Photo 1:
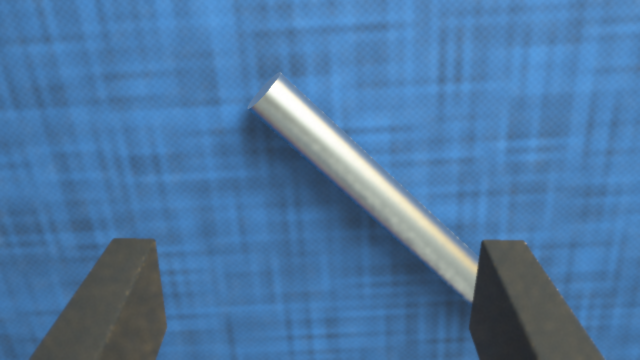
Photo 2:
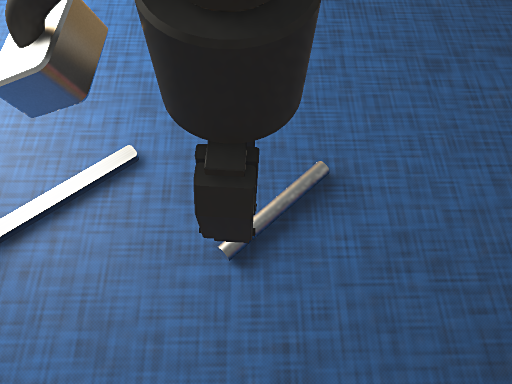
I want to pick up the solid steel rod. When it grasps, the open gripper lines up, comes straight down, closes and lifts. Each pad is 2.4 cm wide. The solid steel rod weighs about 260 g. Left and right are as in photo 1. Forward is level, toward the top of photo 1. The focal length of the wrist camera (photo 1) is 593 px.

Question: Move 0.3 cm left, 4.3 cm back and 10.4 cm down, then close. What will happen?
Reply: A finger hits the solid steel rod on the way in.

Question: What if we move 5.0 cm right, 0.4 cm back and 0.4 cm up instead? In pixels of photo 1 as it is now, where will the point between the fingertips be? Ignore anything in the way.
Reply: (556, 312)

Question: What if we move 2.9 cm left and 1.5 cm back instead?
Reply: (191, 342)

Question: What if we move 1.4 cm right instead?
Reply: (383, 286)
